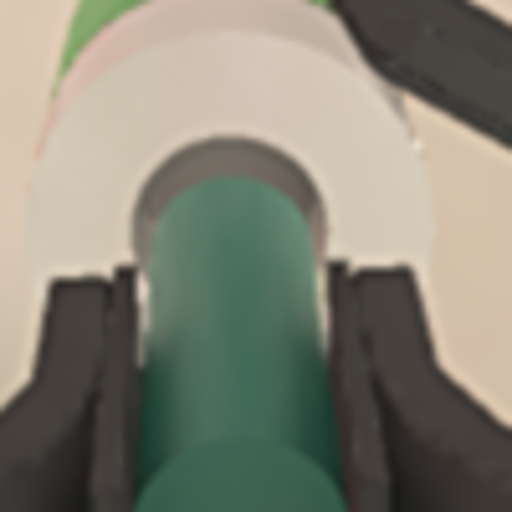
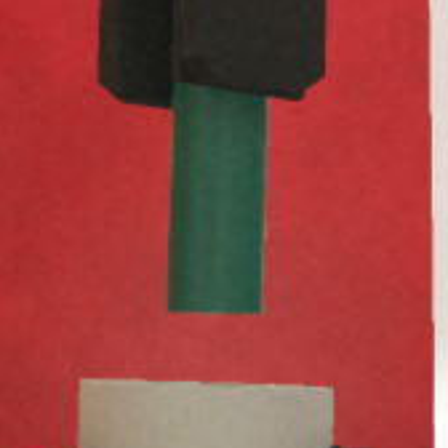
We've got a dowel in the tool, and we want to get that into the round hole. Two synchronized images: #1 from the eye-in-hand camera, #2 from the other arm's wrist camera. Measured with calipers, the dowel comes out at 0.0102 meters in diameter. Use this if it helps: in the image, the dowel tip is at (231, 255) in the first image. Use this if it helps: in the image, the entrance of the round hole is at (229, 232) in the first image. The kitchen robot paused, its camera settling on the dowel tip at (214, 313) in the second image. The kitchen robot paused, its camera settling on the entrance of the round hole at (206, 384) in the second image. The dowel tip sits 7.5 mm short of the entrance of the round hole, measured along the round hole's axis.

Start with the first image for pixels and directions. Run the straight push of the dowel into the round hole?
Yes. It's lined up and straight, so push it straight in.
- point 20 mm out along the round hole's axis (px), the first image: (232, 326)
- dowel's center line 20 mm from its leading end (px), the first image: (234, 356)
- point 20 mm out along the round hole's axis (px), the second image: (212, 194)
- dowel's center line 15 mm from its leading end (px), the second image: (218, 171)
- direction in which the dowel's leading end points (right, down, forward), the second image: [-0.03, 1.00, -0.01]
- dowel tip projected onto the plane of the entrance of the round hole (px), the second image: (212, 384)
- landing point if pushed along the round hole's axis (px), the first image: (230, 222)
